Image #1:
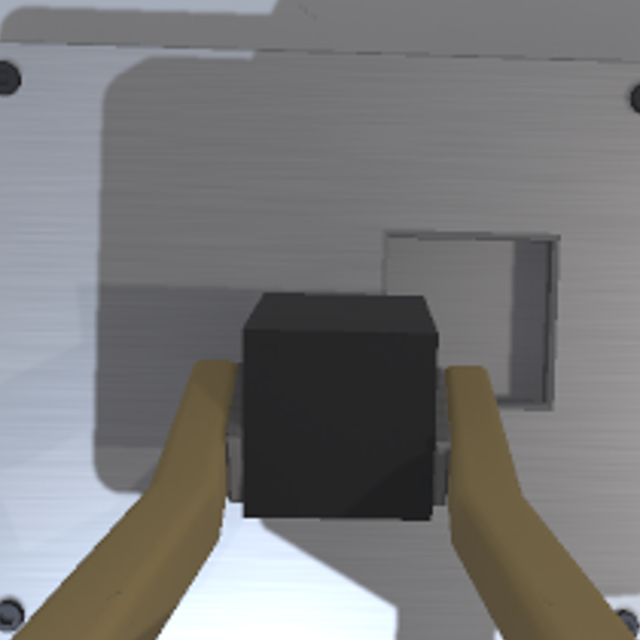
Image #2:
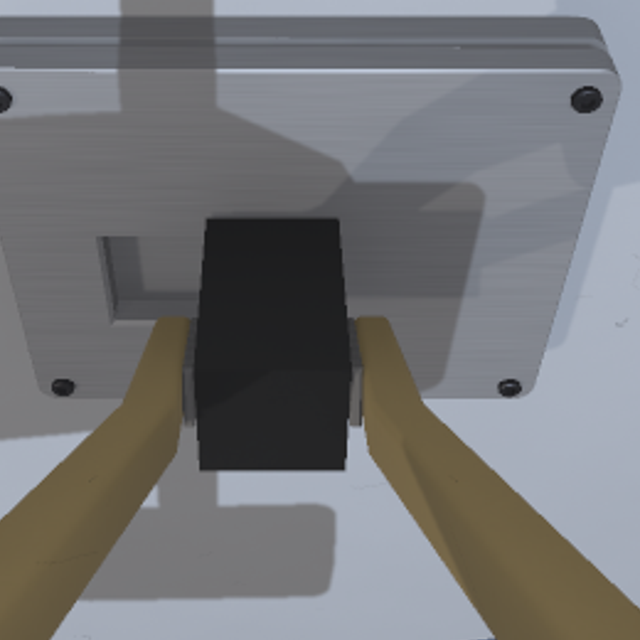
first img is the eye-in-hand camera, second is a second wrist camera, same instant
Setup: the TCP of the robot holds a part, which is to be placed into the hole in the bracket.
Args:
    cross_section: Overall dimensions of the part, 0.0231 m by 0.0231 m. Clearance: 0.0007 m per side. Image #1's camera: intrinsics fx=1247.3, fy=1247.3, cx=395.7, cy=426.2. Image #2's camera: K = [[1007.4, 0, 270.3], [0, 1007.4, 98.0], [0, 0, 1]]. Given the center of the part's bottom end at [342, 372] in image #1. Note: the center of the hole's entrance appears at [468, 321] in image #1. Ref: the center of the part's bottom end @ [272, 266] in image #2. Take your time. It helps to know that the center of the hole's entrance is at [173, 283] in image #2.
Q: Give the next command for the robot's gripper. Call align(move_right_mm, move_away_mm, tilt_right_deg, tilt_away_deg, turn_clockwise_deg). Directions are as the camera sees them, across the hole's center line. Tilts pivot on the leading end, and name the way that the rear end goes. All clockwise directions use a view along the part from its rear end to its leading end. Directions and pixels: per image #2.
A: align(-18.0, 9.1, 0, 7, 0)

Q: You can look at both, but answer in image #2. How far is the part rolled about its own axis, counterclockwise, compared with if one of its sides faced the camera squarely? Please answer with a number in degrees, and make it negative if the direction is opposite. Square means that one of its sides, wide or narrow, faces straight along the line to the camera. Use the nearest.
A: 0
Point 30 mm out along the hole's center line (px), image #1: [490, 326]
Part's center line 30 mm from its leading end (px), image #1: [339, 418]
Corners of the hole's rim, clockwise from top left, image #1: [388, 235], [553, 240], [547, 405], [384, 401]
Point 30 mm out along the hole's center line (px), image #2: [159, 426]
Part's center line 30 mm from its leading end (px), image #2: [272, 399]
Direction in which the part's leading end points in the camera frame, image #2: [0.00, -0.55, 0.84]
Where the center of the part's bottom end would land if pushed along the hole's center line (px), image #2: [272, 255]
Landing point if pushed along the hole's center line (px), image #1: [343, 371]
